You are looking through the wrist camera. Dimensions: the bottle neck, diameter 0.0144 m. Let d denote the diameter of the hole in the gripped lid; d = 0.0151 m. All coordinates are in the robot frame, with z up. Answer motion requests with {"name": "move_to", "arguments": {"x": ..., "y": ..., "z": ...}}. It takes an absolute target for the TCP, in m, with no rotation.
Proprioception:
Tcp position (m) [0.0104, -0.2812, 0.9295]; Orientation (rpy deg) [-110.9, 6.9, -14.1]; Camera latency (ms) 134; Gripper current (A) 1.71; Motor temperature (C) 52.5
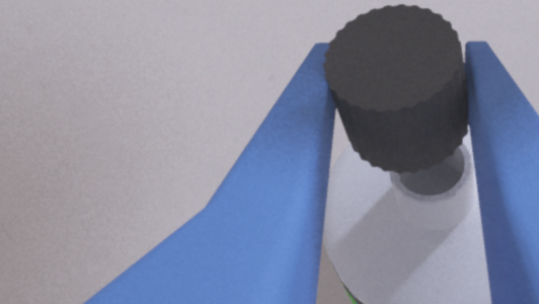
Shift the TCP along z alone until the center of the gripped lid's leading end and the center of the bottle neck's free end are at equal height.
{"name": "move_to", "arguments": {"x": 0.0104, "y": -0.2812, "z": 0.9179}}
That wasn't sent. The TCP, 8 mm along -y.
{"name": "move_to", "arguments": {"x": 0.0104, "y": -0.2892, "z": 0.9295}}
